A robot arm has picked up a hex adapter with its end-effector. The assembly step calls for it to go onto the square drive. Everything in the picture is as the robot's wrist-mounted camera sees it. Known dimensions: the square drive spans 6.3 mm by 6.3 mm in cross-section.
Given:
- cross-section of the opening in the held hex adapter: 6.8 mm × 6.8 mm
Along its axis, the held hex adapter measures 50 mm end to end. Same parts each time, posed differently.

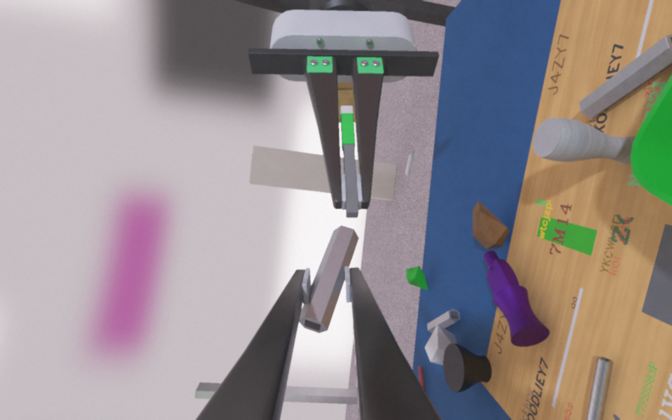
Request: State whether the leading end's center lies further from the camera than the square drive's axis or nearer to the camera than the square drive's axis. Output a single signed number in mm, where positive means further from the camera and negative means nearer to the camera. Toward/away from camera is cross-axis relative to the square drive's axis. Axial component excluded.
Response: -2.7
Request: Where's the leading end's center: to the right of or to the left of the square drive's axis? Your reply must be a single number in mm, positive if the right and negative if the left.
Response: -3.4
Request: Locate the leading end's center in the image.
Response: (346, 233)
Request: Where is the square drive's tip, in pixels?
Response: (352, 215)
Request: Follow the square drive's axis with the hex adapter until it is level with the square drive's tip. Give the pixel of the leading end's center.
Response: (345, 212)

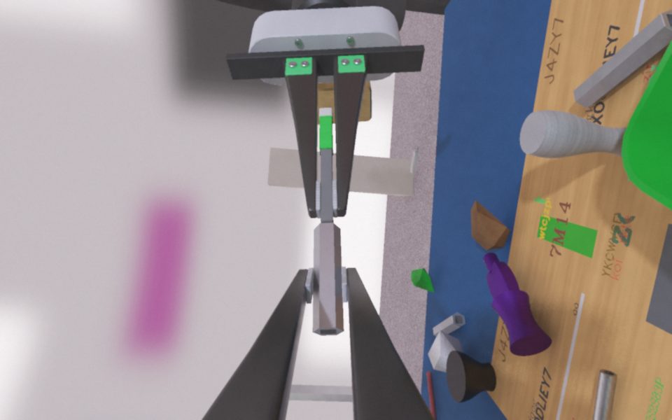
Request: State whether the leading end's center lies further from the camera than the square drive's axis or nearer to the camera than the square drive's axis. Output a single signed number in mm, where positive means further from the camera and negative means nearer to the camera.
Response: 0.0
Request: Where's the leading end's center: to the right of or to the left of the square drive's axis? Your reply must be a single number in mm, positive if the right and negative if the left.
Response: 0.0
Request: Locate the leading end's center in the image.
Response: (327, 228)
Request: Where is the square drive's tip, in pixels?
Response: (327, 224)
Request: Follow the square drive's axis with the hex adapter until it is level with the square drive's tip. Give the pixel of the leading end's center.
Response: (327, 224)
